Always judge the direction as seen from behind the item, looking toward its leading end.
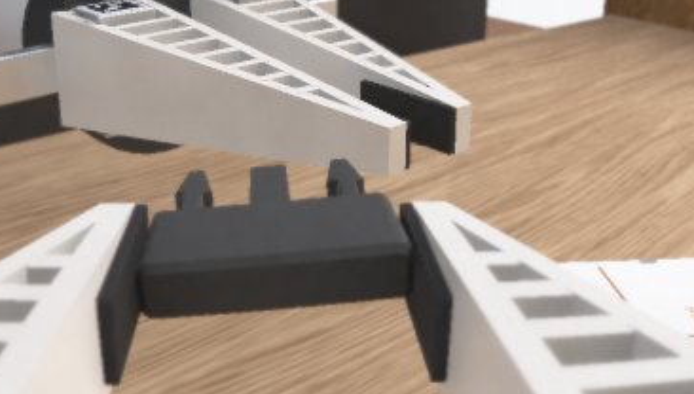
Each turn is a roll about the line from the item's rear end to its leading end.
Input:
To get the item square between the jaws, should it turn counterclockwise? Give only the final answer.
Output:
No
